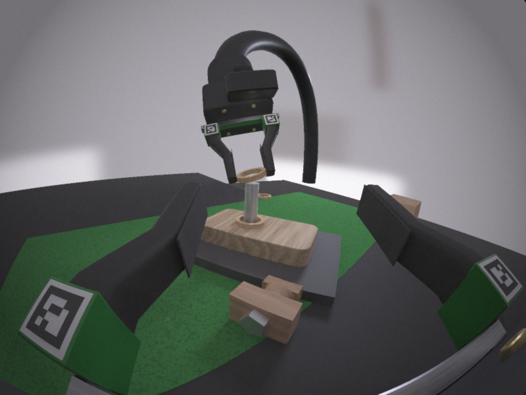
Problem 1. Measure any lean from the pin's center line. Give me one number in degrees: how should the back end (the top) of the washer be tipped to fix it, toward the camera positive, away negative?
-9°
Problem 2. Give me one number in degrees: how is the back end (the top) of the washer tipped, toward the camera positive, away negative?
+9°
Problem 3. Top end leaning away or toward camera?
toward
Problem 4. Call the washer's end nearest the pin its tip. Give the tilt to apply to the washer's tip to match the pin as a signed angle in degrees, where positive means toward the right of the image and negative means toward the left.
-17°
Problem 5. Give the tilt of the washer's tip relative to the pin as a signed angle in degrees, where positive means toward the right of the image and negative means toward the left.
+17°
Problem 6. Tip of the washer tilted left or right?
Right
